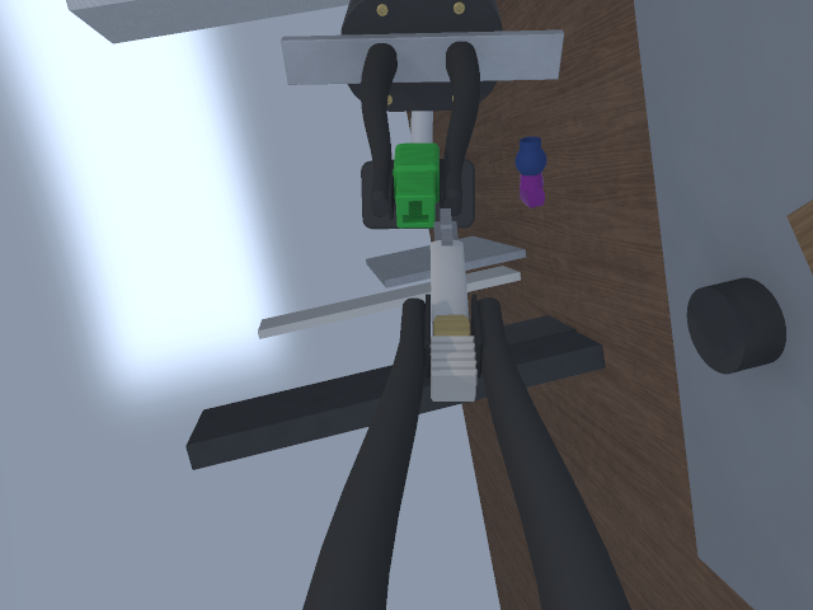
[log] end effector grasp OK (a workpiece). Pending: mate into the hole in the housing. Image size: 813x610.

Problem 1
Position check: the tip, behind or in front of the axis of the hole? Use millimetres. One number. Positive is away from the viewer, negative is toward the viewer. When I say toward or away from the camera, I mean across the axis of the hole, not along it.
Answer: 0
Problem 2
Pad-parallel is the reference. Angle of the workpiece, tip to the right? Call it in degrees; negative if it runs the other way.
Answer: -1
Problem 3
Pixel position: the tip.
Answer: (445, 217)
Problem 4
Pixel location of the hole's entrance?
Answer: (415, 212)
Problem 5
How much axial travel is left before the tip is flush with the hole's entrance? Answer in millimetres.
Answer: 3 mm
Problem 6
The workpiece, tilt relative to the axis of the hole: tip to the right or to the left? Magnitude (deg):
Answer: 1° left
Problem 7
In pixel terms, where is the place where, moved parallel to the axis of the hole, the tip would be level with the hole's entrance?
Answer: (445, 211)
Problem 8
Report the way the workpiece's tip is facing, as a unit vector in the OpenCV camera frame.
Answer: [0.02, -0.67, 0.74]
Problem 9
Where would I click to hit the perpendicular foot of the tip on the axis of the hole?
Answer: (415, 218)
